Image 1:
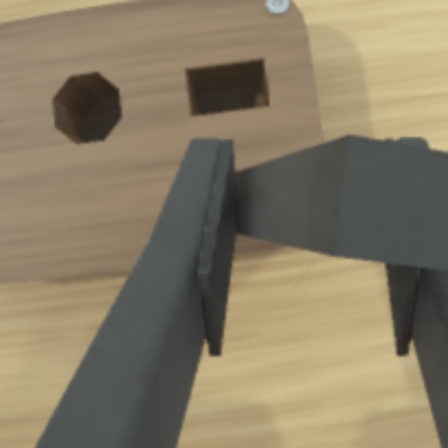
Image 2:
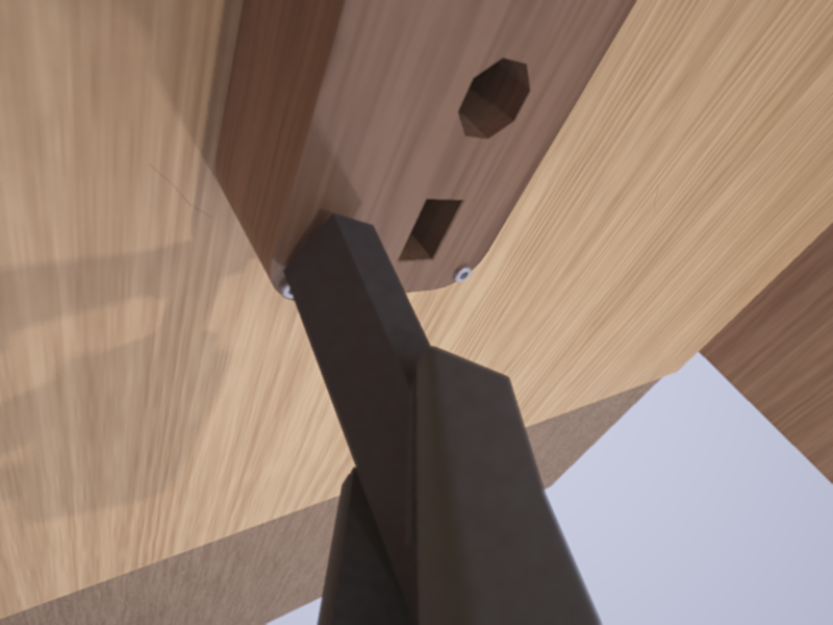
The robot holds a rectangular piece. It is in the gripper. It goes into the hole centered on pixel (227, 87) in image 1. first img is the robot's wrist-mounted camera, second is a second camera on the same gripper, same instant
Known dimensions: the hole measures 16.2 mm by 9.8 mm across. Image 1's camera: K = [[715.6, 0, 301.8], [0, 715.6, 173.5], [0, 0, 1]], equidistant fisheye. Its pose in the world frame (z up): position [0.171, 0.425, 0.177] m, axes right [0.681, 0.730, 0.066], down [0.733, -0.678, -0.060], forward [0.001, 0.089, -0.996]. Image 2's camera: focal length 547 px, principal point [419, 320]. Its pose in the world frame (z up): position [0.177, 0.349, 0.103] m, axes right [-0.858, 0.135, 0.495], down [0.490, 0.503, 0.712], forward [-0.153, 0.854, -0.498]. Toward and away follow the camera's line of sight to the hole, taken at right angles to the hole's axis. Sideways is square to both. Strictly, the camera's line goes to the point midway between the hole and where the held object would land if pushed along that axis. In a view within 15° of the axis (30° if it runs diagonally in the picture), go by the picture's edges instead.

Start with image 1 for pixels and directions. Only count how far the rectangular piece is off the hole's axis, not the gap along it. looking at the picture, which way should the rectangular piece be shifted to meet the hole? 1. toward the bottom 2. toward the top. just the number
2

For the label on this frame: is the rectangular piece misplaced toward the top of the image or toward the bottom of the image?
Bottom

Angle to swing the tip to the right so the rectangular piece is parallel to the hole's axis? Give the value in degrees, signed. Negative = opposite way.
10

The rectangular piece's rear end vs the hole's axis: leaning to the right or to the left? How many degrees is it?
10 deg right

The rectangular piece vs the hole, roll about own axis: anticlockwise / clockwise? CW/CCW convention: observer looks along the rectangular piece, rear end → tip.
Clockwise

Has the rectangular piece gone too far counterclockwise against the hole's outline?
No

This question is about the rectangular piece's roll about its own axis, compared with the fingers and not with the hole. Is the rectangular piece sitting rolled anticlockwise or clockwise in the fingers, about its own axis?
Clockwise

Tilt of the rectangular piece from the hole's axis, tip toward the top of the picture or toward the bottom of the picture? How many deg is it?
1 deg up
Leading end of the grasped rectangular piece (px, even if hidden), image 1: [250, 208]
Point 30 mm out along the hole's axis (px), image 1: [220, 54]
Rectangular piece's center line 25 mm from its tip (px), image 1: [276, 208]
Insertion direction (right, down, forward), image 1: [-0.07, 0.06, 1.00]
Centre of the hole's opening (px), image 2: [430, 232]
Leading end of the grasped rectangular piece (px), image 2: [327, 247]
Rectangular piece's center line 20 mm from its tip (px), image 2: [366, 339]
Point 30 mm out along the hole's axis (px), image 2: [512, 334]
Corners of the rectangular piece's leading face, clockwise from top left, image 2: [333, 213], [373, 224], [323, 277], [282, 270]
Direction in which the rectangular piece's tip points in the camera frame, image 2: [-0.39, -0.82, 0.41]
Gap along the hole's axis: 2.2 mm
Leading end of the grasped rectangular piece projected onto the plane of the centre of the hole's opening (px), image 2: [323, 240]
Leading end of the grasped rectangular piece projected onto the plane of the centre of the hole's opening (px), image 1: [250, 208]

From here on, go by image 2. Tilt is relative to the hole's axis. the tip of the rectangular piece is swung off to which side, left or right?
right
